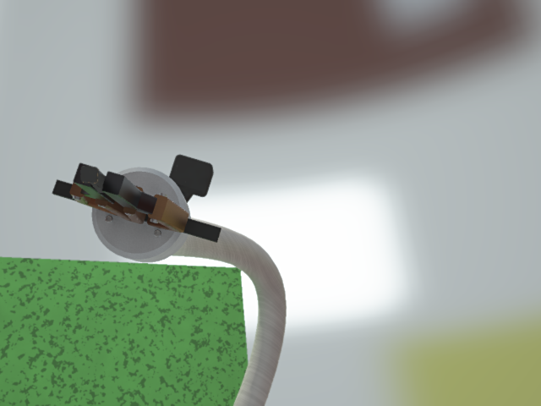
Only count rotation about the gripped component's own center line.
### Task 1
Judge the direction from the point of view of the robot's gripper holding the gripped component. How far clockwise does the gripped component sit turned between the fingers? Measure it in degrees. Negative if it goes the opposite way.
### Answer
13.3
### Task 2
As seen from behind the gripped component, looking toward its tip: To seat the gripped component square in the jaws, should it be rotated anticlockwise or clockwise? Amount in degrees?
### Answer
13.3° anticlockwise
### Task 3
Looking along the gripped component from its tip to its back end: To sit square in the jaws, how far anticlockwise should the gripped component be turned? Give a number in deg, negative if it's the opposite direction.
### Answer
-13.3
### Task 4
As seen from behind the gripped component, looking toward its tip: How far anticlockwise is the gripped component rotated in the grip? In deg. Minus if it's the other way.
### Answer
-13.3
